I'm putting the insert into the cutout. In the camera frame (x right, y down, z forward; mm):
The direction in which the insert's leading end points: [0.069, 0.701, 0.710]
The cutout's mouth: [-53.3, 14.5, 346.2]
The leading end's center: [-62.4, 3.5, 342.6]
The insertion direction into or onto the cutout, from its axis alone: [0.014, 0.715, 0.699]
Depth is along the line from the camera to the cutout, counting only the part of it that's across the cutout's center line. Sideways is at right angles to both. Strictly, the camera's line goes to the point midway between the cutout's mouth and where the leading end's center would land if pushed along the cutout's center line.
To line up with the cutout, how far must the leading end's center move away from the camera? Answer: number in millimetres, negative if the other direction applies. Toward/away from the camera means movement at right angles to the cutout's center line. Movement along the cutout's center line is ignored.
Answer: -7.1
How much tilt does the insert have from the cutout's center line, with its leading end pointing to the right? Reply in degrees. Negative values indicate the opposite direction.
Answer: 3
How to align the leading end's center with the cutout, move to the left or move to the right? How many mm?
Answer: Right, 7.5 mm
